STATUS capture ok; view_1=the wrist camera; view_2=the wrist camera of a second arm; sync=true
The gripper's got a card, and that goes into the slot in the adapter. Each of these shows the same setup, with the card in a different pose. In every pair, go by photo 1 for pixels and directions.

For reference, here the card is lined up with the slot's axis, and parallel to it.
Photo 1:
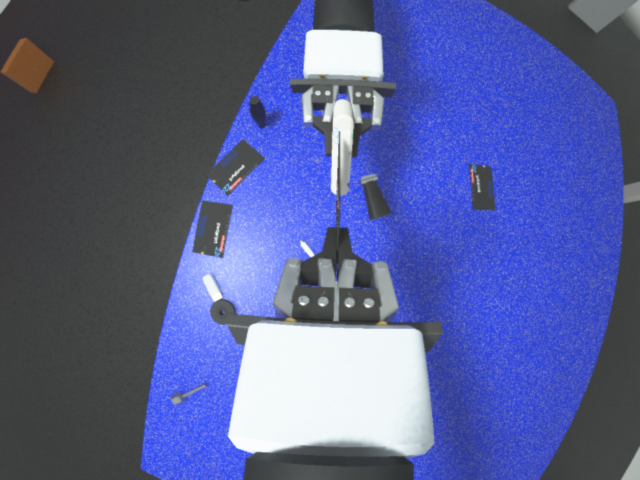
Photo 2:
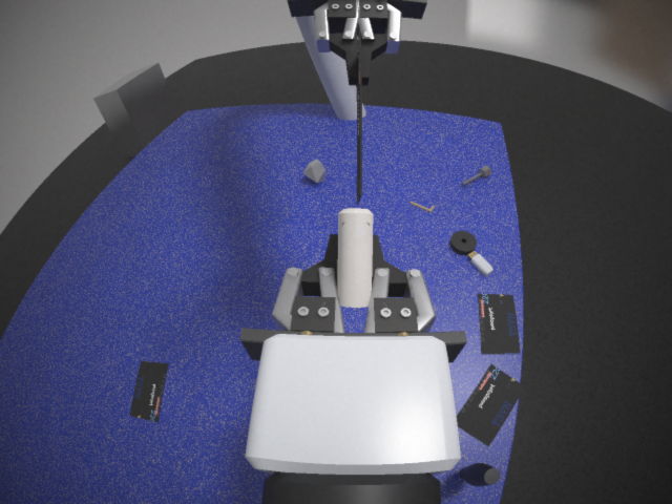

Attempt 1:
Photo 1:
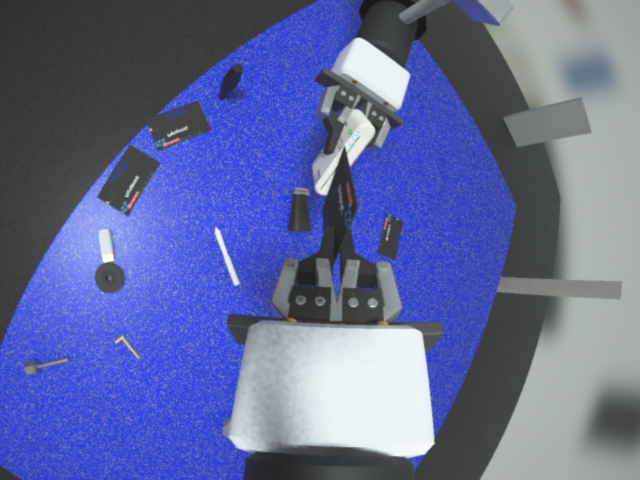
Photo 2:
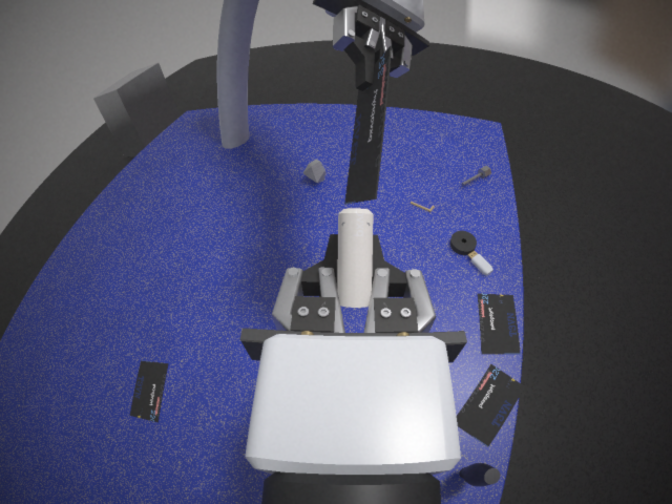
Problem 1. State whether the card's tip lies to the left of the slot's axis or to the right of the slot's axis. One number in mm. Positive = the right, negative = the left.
-7.1
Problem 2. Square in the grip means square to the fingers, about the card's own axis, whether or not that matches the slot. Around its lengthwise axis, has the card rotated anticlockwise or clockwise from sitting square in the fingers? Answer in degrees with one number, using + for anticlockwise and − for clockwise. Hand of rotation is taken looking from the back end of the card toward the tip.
-16
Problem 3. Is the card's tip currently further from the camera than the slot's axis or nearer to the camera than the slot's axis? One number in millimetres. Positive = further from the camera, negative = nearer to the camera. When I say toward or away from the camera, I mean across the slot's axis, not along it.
6.2
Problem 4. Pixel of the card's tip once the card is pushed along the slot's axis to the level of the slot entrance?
(332, 173)

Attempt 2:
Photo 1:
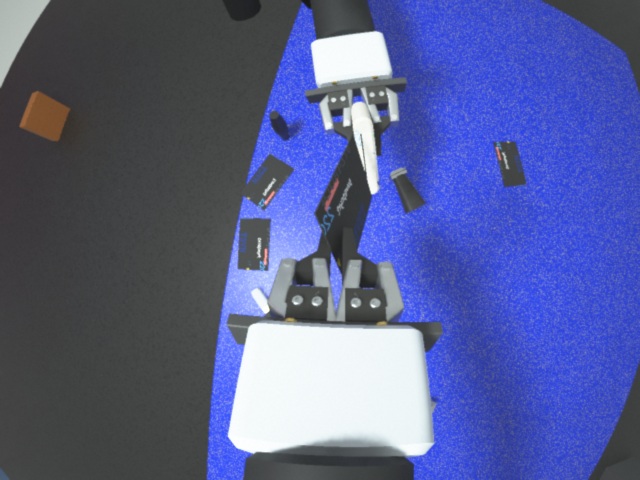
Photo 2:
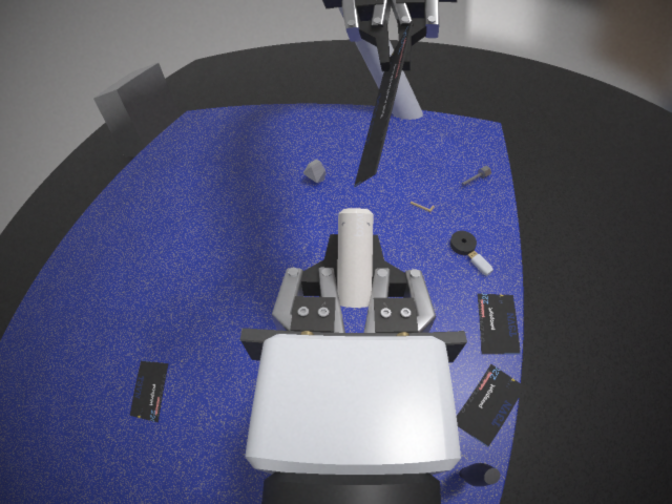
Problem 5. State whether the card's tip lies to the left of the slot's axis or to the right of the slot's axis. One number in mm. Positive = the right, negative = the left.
-1.7
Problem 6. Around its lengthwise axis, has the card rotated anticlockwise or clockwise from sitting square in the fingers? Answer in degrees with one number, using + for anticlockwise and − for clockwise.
20
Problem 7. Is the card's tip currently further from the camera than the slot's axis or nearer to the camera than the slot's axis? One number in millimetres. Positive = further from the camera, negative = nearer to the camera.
-7.2
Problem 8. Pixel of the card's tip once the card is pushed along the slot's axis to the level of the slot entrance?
(361, 156)
